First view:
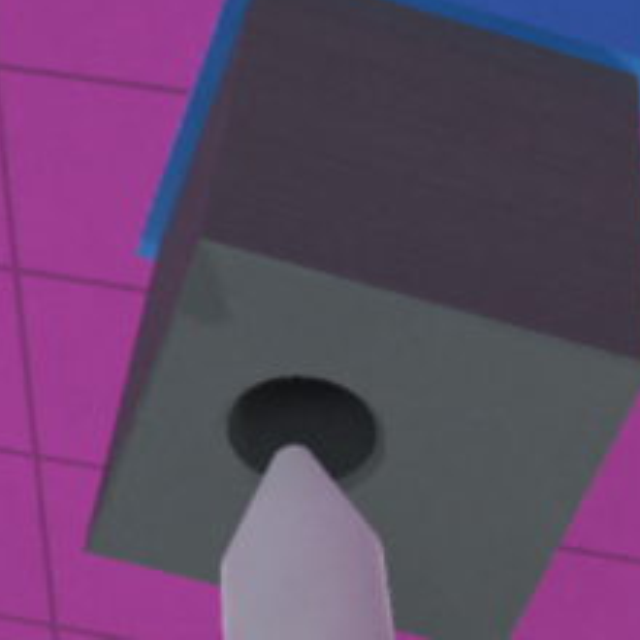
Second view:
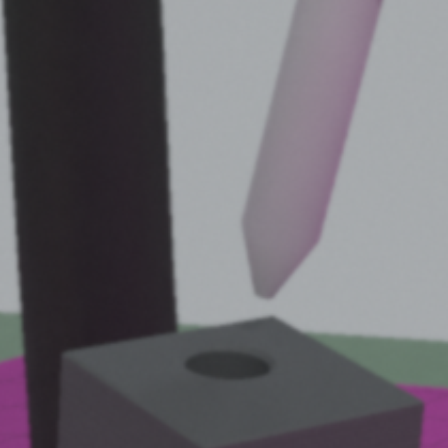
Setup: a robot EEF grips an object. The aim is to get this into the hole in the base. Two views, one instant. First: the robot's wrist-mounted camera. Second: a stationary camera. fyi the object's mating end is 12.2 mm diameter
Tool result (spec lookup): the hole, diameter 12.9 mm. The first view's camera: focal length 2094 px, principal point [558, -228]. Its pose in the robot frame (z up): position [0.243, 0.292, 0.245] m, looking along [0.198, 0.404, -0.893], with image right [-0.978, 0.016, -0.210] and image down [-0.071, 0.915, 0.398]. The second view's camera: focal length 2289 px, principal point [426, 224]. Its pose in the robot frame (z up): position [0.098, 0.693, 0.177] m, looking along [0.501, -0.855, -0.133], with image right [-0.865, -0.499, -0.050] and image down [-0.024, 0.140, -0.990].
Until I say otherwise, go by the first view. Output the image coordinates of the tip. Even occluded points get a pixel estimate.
[292, 459]

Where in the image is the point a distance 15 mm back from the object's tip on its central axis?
[306, 609]

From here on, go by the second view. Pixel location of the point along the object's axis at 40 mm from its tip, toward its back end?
[326, 51]

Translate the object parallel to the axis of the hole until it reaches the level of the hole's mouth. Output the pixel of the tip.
[259, 350]

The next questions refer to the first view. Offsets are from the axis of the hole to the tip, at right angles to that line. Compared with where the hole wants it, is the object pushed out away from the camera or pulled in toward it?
Pulled in

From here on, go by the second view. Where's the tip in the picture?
[263, 294]

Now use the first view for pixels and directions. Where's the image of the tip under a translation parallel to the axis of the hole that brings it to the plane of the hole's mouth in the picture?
[304, 377]

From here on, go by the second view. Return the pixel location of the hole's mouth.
[227, 361]

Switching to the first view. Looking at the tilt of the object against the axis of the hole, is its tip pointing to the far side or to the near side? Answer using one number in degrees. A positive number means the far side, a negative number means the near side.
3

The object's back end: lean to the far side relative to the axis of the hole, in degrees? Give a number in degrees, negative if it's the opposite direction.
-3

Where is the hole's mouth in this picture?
[300, 439]
